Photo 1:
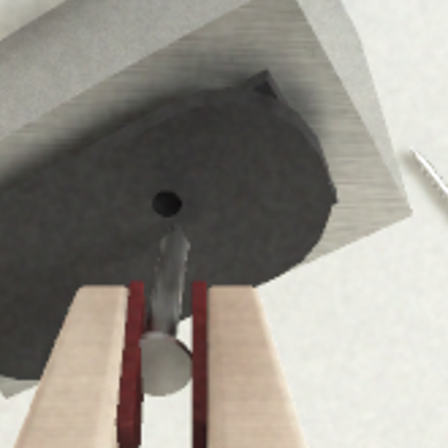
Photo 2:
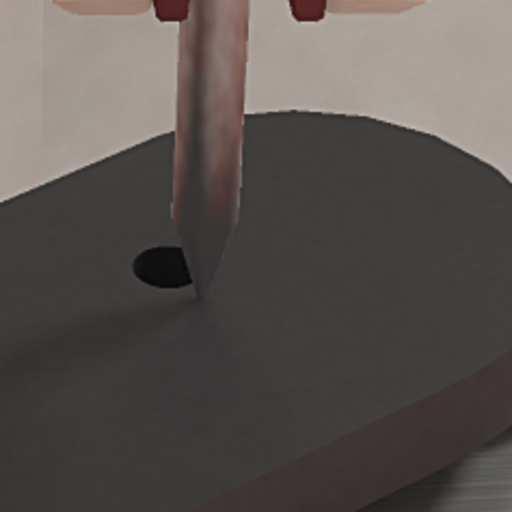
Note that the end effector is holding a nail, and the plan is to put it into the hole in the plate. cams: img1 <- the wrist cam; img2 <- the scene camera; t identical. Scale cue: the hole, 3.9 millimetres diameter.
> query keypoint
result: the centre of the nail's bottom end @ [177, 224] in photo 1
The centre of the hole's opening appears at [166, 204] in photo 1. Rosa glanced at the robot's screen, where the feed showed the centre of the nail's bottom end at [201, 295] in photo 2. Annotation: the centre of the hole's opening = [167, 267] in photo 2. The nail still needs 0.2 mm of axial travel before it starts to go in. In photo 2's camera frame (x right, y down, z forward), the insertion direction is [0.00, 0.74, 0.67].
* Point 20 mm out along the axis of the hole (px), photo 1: [151, 288]
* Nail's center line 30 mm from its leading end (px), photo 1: [156, 365]
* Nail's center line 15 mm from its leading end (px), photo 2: [212, 63]
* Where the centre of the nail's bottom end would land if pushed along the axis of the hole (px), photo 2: [201, 298]
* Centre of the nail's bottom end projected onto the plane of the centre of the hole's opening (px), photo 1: [178, 223]
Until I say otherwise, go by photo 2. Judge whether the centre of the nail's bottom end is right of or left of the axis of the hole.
Right
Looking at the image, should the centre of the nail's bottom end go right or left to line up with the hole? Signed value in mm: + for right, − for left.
-1.9
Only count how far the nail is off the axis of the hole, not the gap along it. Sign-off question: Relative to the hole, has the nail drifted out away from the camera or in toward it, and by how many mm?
In toward the camera, 2.7 mm
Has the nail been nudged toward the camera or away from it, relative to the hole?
Toward it
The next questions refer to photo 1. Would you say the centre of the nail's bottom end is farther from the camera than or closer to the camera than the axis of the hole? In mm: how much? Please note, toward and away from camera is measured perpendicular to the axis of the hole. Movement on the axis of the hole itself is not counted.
Farther, 2.7 mm
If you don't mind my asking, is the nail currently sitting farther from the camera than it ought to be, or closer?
farther
